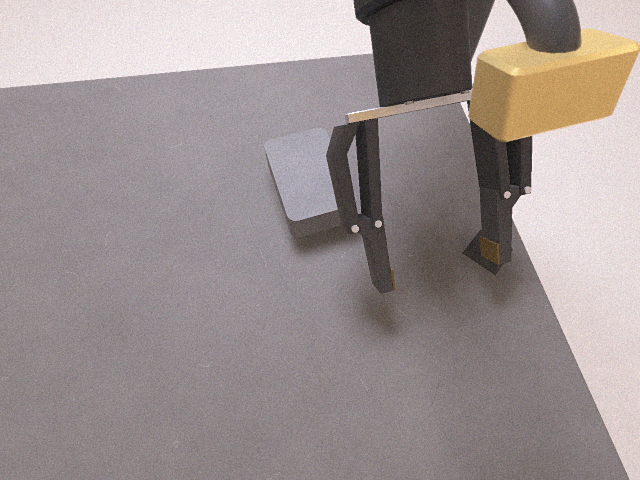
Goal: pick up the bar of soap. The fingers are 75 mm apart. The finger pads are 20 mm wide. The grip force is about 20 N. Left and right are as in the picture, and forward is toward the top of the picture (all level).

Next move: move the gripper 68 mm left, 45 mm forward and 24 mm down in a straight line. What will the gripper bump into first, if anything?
The bar of soap
